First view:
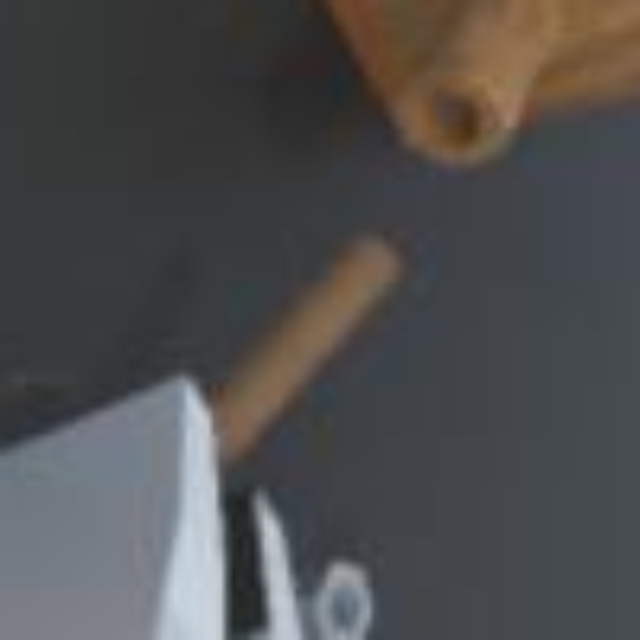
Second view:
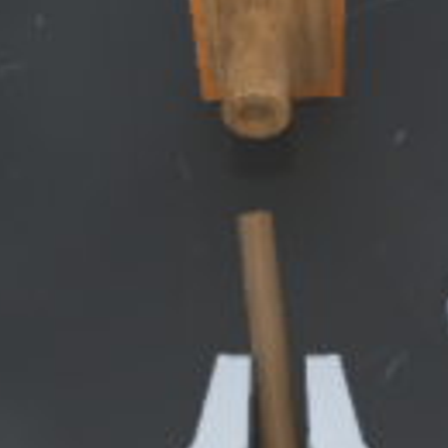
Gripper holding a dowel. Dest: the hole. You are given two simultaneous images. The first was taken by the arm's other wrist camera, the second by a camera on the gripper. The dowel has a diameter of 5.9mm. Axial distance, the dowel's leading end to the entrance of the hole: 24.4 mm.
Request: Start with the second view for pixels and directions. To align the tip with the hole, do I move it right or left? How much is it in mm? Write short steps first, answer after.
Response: Tip at (254, 216), hole at (256, 116)
Gap along the axis ≈ 24.4 mm
Pushed straight in, it lands at (256, 114)
Its miss has a component of 0.1 px left
Scale that way ≈ 5.17 px/mm
Offset = 0.1 / 5.17 = 0.0 mm
So: 0.0 mm
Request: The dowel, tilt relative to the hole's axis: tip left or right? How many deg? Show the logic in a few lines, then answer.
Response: Tip at (254, 216)
30 mm back along its center line: (273, 387)
If it were straight, that would be at (252, 370)
The difference has a component of 22.0 px right
At about 6.2 px/mm, that's 22.0 / 6.2 = 3.5 mm
Its back end leans asin(3.5 / 30) = 7° that way, so its tip points left
So: 7 degrees left
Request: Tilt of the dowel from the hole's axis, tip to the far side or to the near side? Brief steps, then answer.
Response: If it were straight, the dowel would be seen about 54° from end-on
It's seen about 78° from end-on
Its back end leans 78 - 54 = 24° to the far side, so its tip points to the near side
So: Near side
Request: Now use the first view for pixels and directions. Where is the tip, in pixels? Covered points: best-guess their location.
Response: (376, 255)
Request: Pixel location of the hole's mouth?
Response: (448, 119)
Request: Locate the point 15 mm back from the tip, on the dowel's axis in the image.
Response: (278, 364)
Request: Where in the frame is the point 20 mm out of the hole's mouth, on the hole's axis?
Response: (386, 229)
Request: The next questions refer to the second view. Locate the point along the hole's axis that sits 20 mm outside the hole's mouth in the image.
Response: (255, 198)
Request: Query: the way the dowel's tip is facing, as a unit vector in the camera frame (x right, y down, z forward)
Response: [-0.11, -0.92, 0.38]
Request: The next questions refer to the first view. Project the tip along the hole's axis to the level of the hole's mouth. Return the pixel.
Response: (452, 117)
